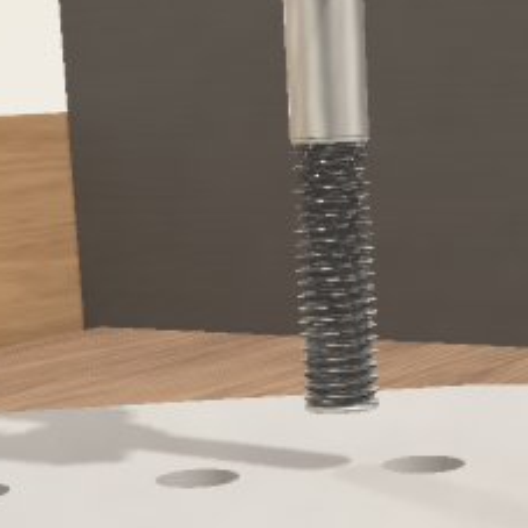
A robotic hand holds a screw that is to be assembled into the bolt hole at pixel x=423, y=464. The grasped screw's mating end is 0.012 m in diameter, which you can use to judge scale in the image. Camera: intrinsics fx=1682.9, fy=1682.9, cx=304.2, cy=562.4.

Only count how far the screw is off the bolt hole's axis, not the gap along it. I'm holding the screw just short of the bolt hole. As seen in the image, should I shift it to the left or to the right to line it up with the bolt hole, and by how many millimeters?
To the right, 12.2 mm
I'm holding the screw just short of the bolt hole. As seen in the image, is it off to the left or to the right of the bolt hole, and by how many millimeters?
To the left, 12.2 mm
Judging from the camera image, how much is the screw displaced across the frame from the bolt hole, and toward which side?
12.2 mm toward the left
